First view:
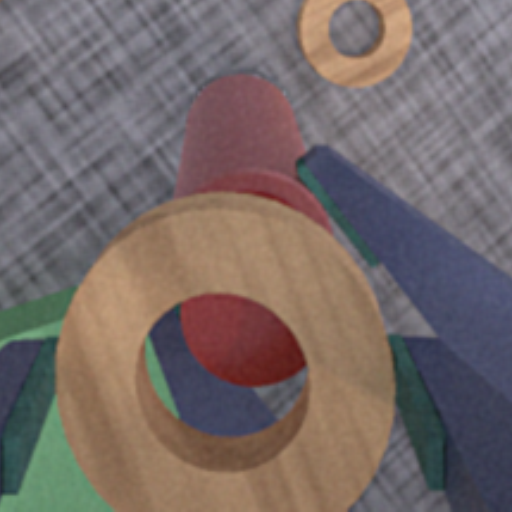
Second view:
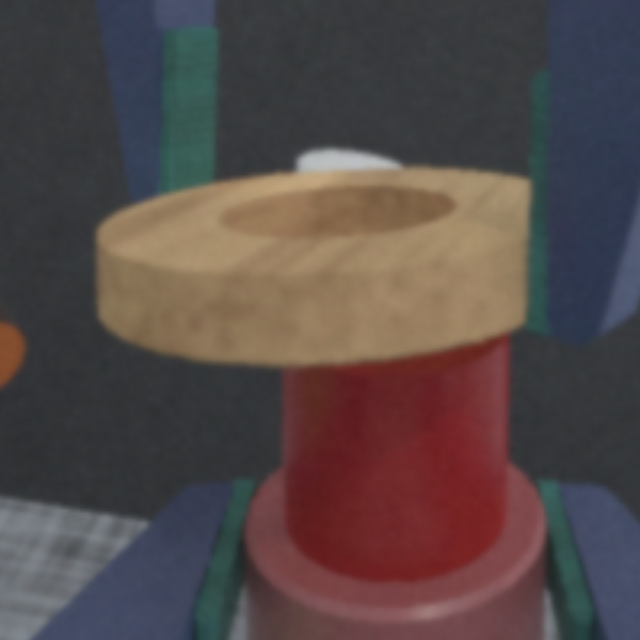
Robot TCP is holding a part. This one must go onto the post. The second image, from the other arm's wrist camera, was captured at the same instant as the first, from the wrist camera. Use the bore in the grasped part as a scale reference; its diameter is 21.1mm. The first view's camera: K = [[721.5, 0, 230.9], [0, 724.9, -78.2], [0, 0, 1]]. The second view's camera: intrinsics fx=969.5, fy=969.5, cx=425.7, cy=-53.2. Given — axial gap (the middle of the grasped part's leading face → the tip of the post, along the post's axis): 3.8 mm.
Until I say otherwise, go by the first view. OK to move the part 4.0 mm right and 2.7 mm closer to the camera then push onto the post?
No. Tilt the part's tail end 5 degrees right and 3 degrees farther from the camera, pivoting on its leading end. Then make that move, and guide it straight on.
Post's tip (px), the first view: (255, 314)
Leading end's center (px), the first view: (226, 352)
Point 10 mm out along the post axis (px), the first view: (258, 361)
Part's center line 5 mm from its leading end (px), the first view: (222, 376)
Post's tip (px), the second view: (395, 322)
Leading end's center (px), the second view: (341, 280)
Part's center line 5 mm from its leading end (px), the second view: (339, 222)
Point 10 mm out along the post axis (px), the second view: (395, 211)
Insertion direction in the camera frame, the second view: [0.00, 1.00, 0.04]
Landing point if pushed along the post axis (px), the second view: (341, 322)
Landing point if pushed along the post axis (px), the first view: (226, 335)
